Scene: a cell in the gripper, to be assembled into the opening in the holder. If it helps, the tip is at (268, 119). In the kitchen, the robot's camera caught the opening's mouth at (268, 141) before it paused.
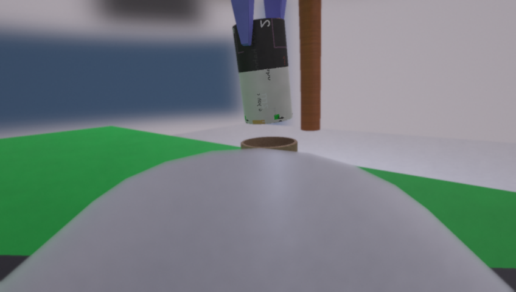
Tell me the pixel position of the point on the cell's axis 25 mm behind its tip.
(264, 82)

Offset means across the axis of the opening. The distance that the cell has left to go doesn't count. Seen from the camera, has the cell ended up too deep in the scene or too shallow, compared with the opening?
Too deep

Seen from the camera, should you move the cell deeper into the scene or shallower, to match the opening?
Shallower

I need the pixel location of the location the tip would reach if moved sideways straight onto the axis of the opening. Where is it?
(268, 121)

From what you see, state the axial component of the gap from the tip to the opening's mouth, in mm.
13.2 mm

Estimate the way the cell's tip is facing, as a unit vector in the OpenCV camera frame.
[0.12, 0.96, 0.27]

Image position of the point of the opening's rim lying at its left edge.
(243, 142)

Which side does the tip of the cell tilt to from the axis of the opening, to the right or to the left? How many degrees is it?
Right, 5°

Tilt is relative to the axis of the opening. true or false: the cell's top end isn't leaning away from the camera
true

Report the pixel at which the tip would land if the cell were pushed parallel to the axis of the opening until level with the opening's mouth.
(269, 138)

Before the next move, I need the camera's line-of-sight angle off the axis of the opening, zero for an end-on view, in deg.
79°
